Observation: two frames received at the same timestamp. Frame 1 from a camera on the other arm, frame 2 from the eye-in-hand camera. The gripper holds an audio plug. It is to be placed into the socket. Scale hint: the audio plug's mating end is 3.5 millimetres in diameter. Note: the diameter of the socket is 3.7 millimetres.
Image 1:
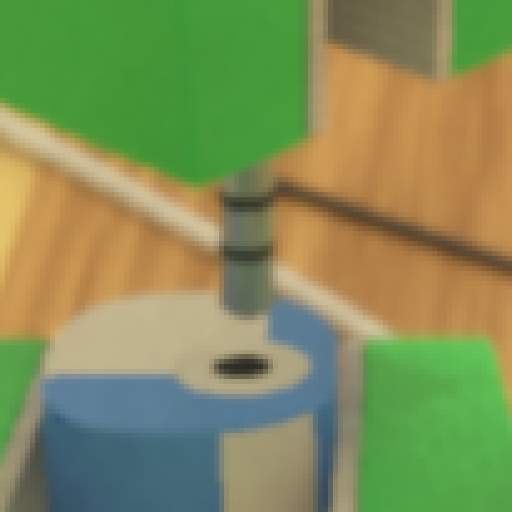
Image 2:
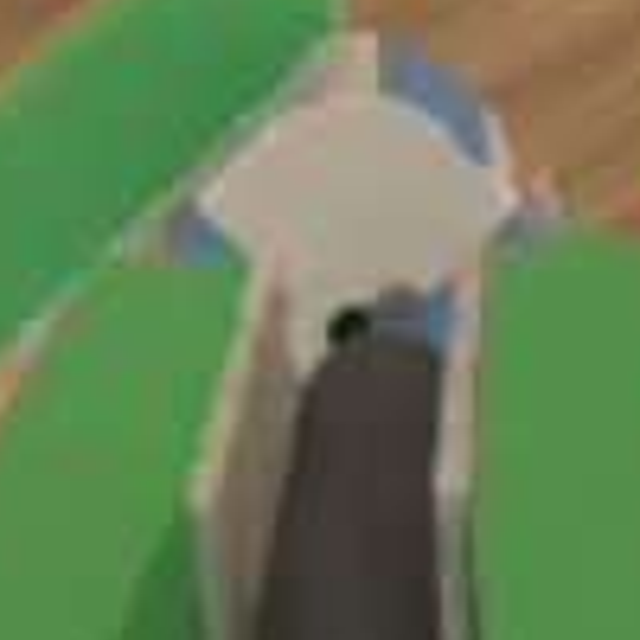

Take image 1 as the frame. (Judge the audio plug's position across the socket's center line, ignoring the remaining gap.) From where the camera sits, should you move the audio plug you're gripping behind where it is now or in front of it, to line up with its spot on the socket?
In front
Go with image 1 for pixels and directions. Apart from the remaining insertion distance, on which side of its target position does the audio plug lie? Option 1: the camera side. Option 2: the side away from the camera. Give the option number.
2
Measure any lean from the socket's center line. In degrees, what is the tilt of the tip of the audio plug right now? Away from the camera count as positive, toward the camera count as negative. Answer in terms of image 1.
+6.8°
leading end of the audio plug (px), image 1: [247, 309]
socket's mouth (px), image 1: [242, 367]
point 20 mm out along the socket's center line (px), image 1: [233, 53]
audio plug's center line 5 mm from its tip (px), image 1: [246, 238]
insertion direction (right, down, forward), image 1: [0.00, 0.93, 0.37]
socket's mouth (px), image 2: [356, 333]
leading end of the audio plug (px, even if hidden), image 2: [401, 307]
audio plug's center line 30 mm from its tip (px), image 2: [366, 549]
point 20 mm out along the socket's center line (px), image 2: [355, 449]
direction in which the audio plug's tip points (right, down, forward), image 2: [-0.02, -0.34, 0.94]
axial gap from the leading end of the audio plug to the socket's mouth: 2.4 mm
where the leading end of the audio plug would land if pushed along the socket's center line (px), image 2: [401, 295]
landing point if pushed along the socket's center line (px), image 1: [248, 345]
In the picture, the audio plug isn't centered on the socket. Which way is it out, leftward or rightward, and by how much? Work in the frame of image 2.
Rightward, 2.6 mm
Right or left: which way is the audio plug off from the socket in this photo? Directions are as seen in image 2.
It's off to the right.
